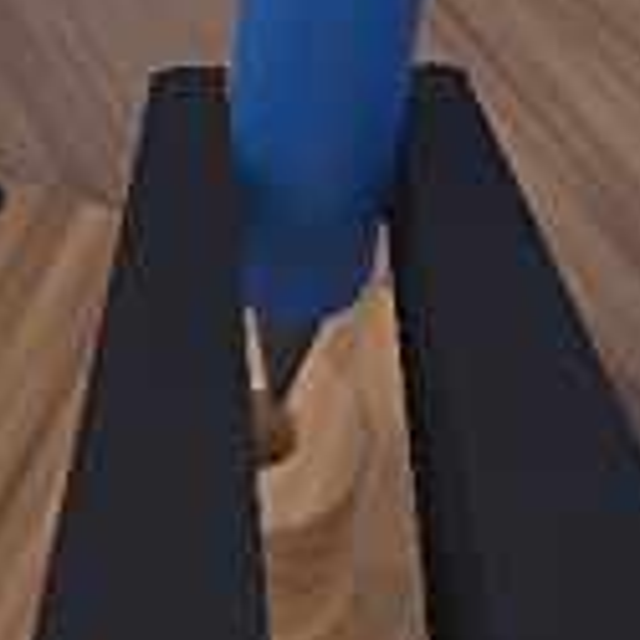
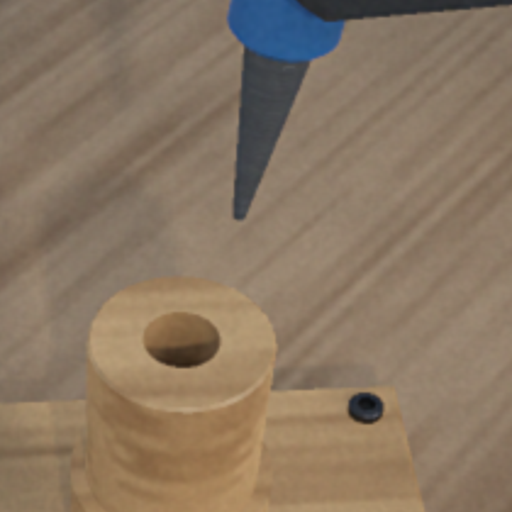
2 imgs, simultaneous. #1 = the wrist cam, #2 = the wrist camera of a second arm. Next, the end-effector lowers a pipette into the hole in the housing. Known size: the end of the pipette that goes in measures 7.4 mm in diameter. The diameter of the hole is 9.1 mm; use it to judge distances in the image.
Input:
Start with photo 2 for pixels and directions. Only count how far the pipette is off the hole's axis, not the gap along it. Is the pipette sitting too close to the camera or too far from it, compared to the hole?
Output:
Too far
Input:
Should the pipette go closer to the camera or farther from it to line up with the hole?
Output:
Closer
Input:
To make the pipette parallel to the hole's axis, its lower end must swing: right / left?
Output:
right
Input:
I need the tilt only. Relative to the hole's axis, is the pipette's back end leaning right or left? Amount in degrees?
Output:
6° right
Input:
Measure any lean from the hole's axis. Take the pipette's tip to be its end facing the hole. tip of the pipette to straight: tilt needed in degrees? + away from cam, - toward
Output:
+3°
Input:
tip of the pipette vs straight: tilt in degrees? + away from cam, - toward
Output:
-3°
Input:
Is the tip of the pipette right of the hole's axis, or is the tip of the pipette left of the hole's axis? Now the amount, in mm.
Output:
5 mm right
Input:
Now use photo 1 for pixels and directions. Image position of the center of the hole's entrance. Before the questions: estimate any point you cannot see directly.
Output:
(251,428)
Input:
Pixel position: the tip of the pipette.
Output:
(277,398)
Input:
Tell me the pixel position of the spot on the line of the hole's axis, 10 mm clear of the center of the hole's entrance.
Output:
(258,369)
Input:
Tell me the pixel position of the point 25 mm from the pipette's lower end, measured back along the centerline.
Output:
(298,245)
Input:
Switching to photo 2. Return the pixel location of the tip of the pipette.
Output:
(238,216)
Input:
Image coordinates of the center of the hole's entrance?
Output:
(181,339)
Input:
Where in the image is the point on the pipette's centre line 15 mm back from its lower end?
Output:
(266,98)
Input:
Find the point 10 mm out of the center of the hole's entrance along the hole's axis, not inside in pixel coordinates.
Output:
(186,275)
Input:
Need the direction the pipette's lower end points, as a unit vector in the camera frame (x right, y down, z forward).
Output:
[-0.11, 0.60, 0.79]
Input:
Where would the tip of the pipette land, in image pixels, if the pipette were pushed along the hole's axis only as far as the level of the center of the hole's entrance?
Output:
(227,317)
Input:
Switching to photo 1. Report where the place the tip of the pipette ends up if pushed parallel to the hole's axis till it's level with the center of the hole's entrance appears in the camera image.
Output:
(265,488)
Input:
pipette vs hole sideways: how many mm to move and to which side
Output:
2 mm, left
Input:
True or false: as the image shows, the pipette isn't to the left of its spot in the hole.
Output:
True
